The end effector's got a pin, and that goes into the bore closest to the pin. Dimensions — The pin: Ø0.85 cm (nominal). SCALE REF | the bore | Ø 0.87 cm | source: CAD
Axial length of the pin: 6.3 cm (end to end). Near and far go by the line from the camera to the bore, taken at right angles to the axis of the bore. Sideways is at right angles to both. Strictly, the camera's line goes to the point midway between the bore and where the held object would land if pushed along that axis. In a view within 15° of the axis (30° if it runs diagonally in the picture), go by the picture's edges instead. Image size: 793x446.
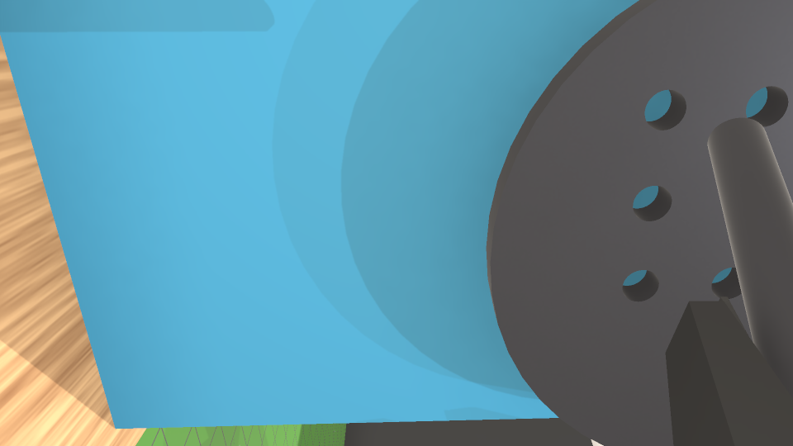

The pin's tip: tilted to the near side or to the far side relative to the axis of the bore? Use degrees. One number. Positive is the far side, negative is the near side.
+6
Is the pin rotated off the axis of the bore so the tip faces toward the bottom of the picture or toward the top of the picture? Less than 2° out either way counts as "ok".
Up
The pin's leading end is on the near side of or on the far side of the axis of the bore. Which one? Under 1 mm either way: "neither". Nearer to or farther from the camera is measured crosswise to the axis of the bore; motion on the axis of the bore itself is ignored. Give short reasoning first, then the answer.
Tip at [735, 137], bore at [665, 110]
Gap along the axis ≈ 30.6 mm
Pushed straight in, it lands at [662, 98]
Its miss has a component of 9.0 px to the near side
Scale that way ≈ 4.39 px/mm
Offset = 9.0 / 4.39 = 2.1 mm
=> Near side
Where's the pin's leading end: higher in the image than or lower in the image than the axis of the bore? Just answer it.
Higher
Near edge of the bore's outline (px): [648, 101]
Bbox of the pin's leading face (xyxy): [714, 120, 756, 153]
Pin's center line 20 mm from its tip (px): [757, 210]
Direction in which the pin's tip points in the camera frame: [0.25, -0.63, 0.74]
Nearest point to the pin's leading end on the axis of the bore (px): [738, 151]
